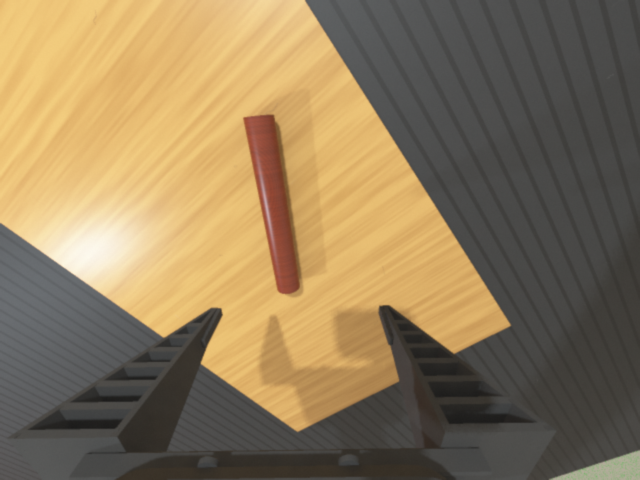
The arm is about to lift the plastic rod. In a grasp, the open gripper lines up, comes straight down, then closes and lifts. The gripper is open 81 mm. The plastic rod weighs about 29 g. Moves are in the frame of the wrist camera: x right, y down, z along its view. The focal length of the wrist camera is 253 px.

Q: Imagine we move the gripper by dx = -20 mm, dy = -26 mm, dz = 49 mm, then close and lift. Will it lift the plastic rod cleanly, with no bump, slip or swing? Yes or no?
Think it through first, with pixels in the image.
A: Open fingertips: (221, 255) and (334, 253)
Their height above the table: 16 mm
Way in: clear.
The fingers overlap it by 3 mm from their tips.
They meet a corner or a slope.
That's too steep for friction to hold.
Answer: No
